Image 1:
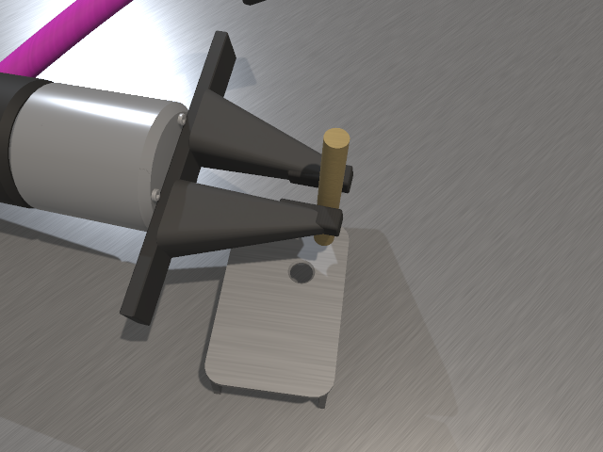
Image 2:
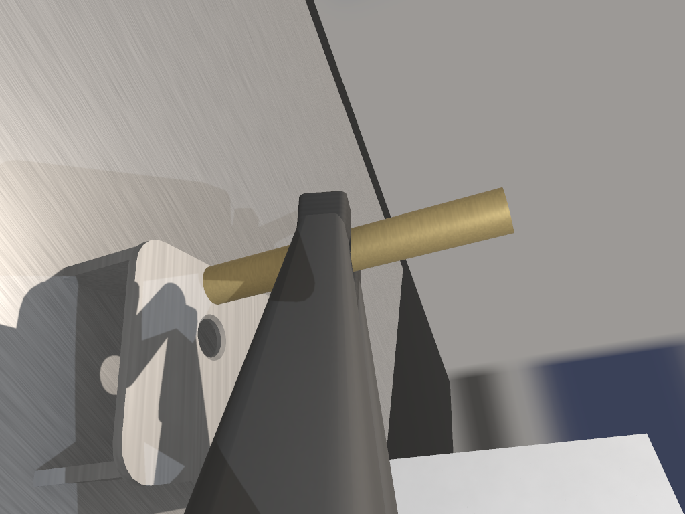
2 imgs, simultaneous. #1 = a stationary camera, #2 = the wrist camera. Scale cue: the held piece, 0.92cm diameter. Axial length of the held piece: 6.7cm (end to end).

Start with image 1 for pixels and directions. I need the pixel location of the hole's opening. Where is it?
[301, 271]
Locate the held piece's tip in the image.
[323, 236]
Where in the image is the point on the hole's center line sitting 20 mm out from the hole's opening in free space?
[302, 248]
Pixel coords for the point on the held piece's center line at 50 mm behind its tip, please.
[332, 167]
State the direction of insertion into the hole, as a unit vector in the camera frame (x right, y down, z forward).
[-0.02, 0.53, 0.85]
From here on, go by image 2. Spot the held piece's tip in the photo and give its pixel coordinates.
[214, 285]
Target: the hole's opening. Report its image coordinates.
[212, 337]
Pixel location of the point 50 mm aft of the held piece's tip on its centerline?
[422, 232]
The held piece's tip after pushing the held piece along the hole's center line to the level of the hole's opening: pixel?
[179, 294]
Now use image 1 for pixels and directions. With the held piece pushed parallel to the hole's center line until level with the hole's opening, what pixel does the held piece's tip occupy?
[322, 248]
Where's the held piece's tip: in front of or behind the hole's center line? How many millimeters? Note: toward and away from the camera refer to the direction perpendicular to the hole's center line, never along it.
Behind, 12.8 mm
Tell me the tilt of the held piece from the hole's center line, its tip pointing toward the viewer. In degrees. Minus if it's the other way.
-1
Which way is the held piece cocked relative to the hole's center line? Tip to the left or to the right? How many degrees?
Left, 1 degree
